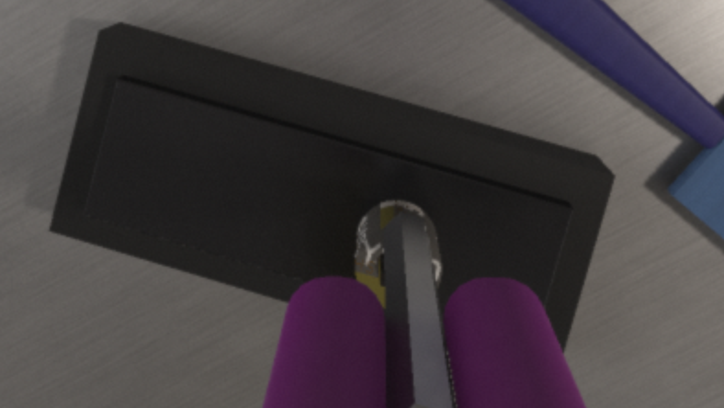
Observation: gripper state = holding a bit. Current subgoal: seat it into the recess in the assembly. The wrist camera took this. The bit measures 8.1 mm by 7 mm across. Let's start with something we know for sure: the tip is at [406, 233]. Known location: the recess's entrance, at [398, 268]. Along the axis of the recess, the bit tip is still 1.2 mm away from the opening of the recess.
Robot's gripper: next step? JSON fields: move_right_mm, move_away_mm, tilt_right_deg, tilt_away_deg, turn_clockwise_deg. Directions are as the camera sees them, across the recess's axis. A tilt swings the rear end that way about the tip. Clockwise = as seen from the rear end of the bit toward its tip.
{"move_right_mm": -1.8, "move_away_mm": 6.8, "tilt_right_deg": 0, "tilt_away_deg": 1, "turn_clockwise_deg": -1}
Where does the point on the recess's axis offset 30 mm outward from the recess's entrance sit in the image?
[404, 386]
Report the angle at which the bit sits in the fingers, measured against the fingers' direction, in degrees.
0°
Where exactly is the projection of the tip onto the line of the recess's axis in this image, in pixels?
[398, 272]
